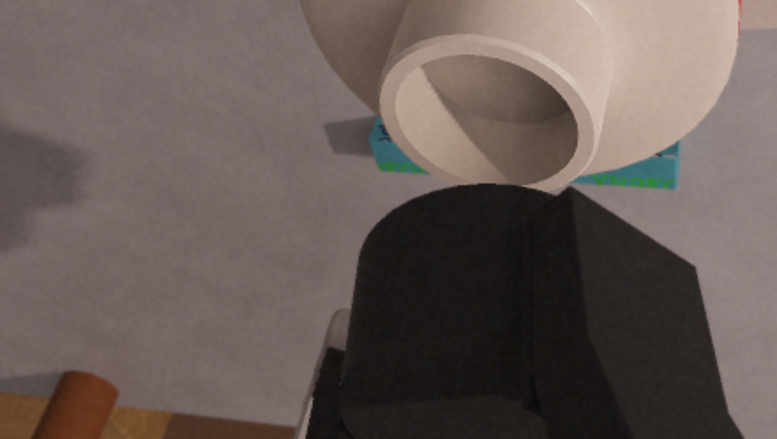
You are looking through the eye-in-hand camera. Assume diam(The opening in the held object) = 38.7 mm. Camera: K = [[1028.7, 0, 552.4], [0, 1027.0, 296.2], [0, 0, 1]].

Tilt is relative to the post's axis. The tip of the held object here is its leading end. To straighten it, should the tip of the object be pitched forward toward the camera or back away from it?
The tip should be pitched forward toward the camera.
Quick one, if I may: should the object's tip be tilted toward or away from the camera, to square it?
Toward
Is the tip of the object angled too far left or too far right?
Too far left
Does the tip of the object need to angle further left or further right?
Further right
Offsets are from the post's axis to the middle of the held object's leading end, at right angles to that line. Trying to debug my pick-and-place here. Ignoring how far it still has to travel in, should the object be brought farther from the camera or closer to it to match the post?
Closer
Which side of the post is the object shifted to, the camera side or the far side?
The far side, 2.8 mm.
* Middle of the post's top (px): (486, 125)
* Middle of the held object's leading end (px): (492, 278)
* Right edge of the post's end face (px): (591, 154)
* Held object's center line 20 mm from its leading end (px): (489, 384)
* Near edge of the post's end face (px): (504, 47)
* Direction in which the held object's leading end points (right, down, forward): [-0.01, -0.77, 0.64]
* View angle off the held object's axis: 49.3 deg
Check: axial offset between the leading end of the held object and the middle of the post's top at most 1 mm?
No
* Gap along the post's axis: 27.5 mm
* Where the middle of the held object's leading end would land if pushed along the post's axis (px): (525, 147)
